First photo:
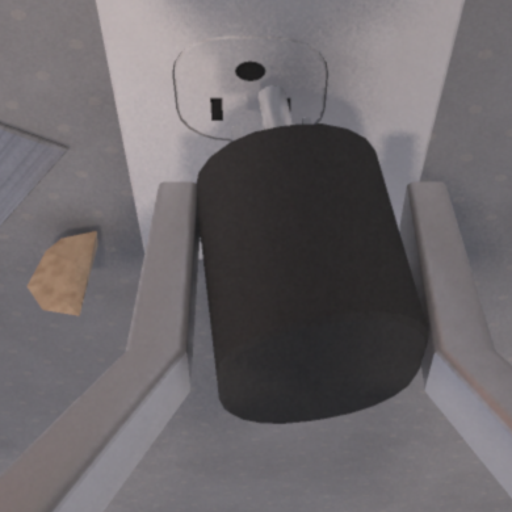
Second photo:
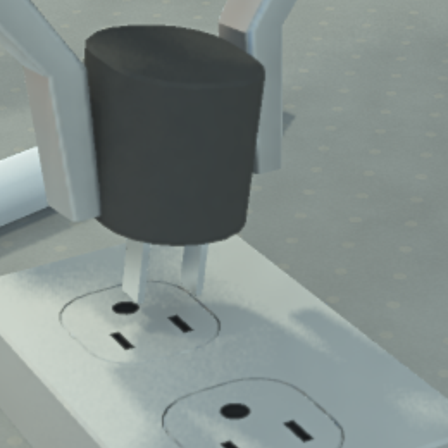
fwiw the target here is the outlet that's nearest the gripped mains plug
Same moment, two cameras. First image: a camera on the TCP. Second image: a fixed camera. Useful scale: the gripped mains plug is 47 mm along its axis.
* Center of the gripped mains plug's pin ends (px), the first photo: (270, 113)
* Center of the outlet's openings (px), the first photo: (250, 92)
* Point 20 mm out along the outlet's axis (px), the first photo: (249, 185)
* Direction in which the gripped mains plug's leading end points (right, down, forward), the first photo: [-0.15, -0.72, 0.67]
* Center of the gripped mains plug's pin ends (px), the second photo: (149, 282)
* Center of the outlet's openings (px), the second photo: (139, 320)
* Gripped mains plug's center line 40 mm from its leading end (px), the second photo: (171, 87)
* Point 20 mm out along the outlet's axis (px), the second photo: (135, 229)
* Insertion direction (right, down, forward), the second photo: [0.04, 0.87, 0.49]
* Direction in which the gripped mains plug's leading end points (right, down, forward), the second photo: [-0.09, 0.90, 0.43]
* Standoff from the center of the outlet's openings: 6 mm
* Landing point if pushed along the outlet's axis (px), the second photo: (150, 311)
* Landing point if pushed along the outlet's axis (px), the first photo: (270, 85)

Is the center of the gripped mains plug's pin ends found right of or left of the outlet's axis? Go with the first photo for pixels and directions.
Right

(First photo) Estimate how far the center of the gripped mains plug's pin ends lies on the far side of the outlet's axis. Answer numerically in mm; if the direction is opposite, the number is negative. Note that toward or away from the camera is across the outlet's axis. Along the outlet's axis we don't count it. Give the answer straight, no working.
-2

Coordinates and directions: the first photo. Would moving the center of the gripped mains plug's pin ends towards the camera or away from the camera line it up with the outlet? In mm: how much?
Away, 2 mm

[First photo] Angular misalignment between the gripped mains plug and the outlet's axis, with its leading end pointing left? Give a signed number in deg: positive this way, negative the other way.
8.4

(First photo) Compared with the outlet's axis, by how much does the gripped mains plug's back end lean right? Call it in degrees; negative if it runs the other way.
8.4

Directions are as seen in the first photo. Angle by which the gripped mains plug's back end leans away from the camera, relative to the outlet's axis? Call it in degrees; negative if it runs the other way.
0.1

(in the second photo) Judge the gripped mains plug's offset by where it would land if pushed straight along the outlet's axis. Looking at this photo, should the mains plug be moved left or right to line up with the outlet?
It should be moved left.
